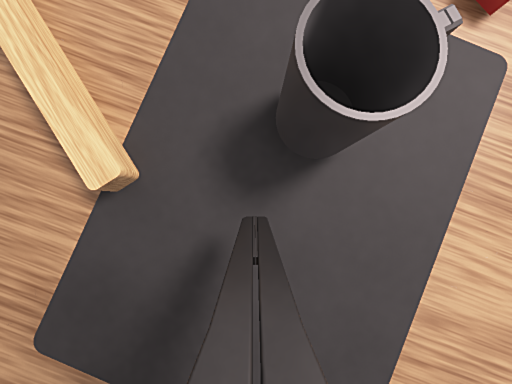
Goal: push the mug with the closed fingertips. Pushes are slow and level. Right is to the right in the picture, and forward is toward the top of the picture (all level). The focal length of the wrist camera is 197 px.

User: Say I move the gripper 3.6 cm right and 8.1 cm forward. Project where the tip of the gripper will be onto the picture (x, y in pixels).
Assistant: [312, 89]

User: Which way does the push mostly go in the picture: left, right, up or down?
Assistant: up

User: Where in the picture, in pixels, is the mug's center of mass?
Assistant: [339, 93]

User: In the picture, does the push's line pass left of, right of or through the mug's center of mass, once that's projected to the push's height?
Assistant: Left of it

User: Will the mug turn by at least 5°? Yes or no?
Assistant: Yes

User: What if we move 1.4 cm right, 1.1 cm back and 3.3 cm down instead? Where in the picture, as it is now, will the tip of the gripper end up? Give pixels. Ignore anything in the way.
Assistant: [273, 229]
